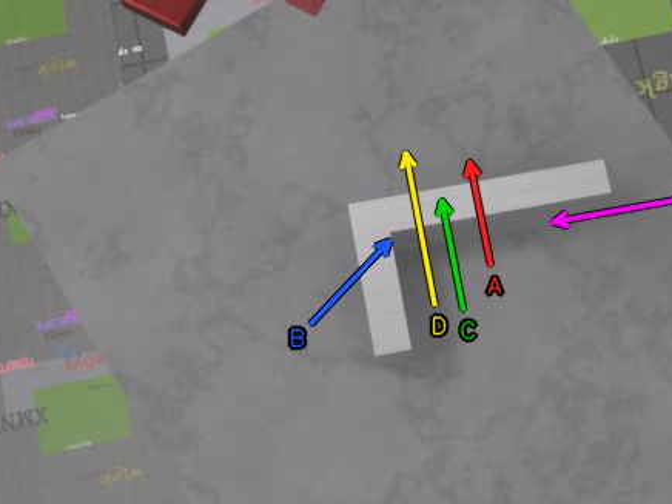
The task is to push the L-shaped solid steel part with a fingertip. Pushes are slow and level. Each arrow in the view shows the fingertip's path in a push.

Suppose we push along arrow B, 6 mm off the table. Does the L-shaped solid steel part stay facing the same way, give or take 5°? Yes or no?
No
